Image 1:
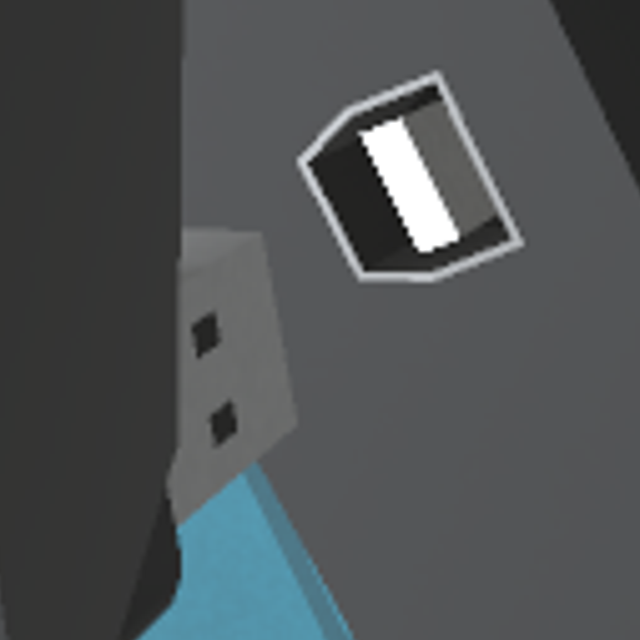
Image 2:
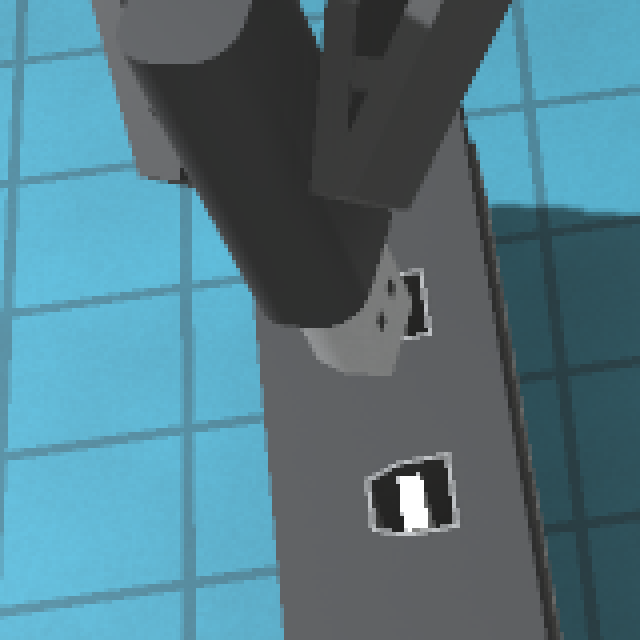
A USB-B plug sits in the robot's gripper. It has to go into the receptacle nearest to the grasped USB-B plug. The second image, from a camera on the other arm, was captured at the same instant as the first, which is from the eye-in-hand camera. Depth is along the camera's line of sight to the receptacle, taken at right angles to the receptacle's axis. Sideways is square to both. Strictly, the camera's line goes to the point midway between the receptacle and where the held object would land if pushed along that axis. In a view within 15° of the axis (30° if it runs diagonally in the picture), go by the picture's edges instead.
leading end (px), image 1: (192, 325)
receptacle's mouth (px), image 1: (404, 189)
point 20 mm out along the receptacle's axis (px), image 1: (239, 277)
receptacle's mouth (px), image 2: (411, 497)
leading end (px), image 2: (364, 338)
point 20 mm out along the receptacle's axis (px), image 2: (374, 370)
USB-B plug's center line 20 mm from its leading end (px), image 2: (299, 204)
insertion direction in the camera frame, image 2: [0.08, 0.60, 0.80]
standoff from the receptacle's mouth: 25.6 mm
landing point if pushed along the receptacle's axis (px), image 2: (413, 503)
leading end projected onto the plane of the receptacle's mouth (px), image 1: (413, 203)
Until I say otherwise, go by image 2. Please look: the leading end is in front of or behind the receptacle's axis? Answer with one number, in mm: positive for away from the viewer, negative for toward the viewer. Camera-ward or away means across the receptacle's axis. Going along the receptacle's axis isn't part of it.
-0.8
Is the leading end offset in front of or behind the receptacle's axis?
in front
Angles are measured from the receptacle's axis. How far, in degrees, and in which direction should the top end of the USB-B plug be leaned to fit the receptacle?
6° to the right
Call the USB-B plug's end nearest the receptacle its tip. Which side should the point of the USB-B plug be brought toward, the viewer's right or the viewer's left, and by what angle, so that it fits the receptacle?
The viewer's left, 6°
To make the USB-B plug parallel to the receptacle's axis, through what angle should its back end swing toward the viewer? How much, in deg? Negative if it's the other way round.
-3
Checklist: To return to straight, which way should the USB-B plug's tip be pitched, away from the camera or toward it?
The tip should be pitched 3° toward the camera.
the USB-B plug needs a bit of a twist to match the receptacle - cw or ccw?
ccw
